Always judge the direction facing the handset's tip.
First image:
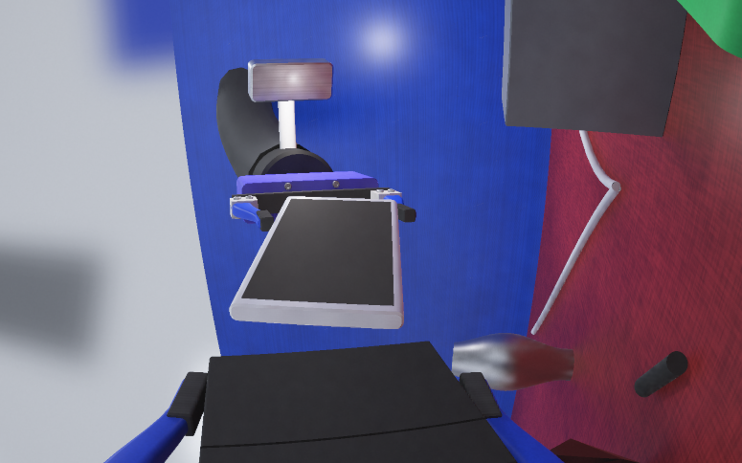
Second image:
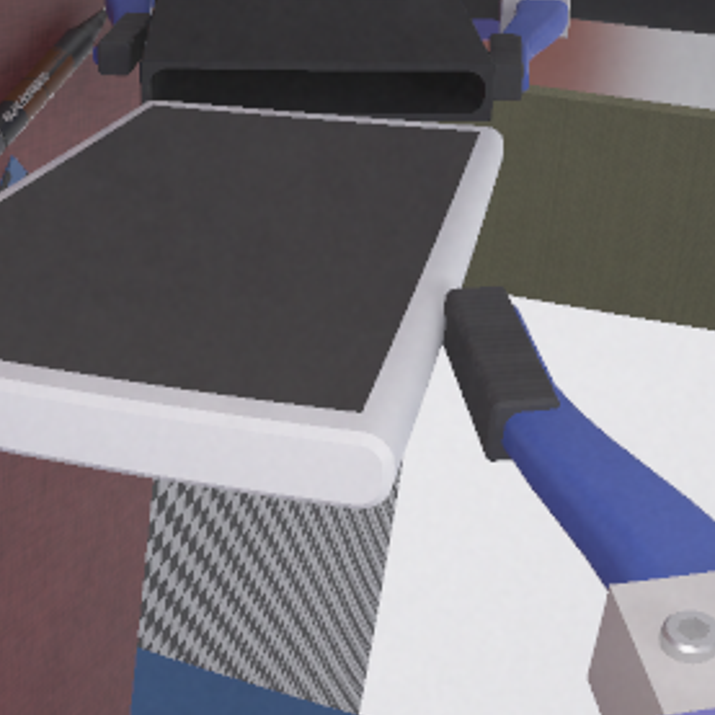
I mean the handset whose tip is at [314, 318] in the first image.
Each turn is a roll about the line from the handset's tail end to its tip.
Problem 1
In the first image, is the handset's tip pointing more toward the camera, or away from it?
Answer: toward
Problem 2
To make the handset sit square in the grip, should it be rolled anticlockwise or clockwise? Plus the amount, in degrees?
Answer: clockwise, 2°
